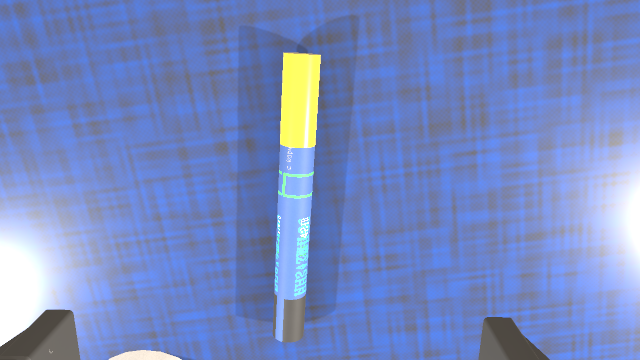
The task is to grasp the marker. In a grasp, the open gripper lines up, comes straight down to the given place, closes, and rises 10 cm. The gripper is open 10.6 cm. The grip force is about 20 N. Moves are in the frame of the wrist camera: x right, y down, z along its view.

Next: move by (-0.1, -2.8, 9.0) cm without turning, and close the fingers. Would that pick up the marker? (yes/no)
no

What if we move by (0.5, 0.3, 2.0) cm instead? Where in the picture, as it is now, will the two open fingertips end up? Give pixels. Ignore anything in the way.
(126, 325) and (474, 331)

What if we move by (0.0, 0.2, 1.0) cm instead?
(95, 332) and (468, 338)

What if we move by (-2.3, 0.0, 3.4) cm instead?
(61, 303) and (378, 308)
